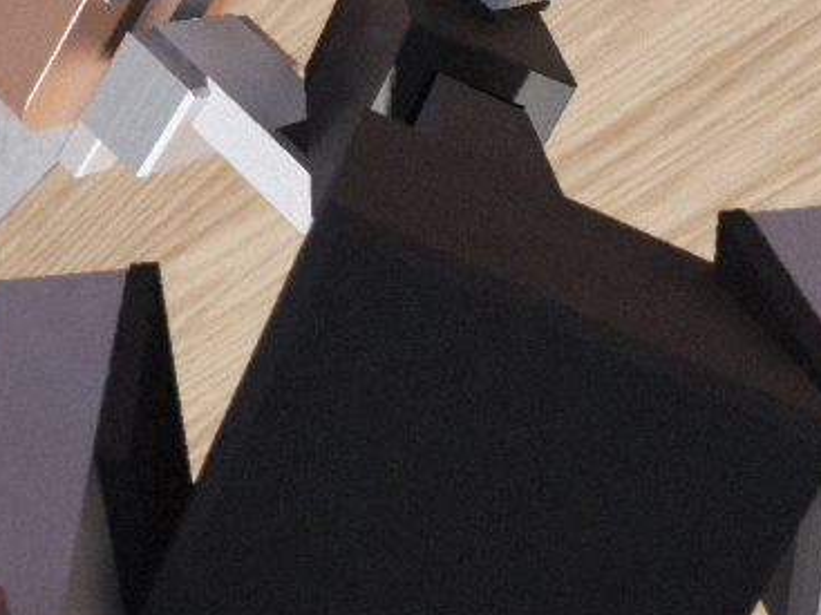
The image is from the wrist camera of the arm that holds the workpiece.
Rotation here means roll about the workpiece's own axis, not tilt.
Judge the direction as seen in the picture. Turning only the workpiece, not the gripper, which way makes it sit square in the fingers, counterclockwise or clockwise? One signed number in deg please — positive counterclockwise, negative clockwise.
+28
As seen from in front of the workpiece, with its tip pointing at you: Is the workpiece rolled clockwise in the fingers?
no
